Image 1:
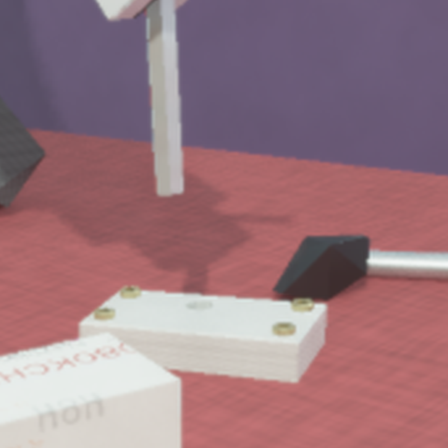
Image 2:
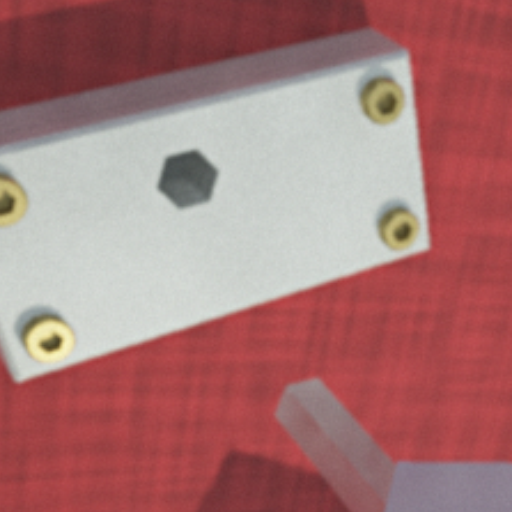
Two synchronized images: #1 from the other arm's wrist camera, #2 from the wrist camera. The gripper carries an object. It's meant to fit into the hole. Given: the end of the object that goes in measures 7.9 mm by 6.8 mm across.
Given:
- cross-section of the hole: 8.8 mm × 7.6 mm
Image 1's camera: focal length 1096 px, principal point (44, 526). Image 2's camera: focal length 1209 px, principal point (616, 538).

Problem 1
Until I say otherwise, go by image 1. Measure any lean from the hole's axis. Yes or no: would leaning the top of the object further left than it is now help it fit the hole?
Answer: no

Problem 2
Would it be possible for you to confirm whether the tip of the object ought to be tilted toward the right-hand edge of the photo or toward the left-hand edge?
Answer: It ought to be tilted toward the left-hand edge.

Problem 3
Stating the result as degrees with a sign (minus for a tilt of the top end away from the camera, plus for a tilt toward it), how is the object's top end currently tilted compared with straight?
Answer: -5°

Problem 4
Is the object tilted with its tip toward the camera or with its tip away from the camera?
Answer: It's tilted 5° with its tip toward the camera.

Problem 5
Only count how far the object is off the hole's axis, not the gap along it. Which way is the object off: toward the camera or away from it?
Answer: Toward the camera, 12.9 mm.

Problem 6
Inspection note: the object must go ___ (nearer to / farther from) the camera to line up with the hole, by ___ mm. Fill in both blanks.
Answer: Farther from, 12.9 mm

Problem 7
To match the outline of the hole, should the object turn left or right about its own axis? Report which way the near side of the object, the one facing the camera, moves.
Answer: Right
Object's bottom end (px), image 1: (169, 193)
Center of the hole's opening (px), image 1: (199, 305)
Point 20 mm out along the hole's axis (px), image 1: (199, 236)
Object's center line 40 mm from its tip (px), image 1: (161, 28)
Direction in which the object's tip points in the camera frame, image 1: [0.10, 0.91, 0.41]
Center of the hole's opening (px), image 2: (188, 179)
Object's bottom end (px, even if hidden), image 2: (304, 405)
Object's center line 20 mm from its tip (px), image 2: (369, 482)
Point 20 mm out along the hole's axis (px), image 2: (250, 238)
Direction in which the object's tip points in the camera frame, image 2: [-0.54, -0.50, 0.68]
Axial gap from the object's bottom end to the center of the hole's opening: 35.6 mm
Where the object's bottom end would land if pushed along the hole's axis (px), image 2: (192, 285)
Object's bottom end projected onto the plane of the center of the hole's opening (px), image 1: (172, 321)
